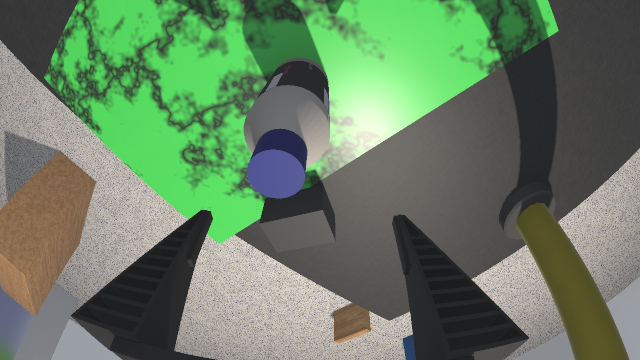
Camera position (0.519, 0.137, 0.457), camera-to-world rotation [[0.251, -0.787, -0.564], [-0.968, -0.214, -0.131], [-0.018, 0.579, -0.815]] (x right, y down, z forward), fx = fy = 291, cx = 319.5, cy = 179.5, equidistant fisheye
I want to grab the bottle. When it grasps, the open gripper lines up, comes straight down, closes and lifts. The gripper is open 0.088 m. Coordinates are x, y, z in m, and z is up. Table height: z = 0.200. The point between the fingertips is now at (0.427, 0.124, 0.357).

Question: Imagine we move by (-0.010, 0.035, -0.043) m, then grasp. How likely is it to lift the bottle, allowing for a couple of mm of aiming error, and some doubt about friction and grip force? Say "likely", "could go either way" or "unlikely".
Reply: unlikely

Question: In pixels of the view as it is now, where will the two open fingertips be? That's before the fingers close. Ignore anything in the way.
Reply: (182, 168) and (319, 170)

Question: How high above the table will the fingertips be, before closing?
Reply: 0.114 m
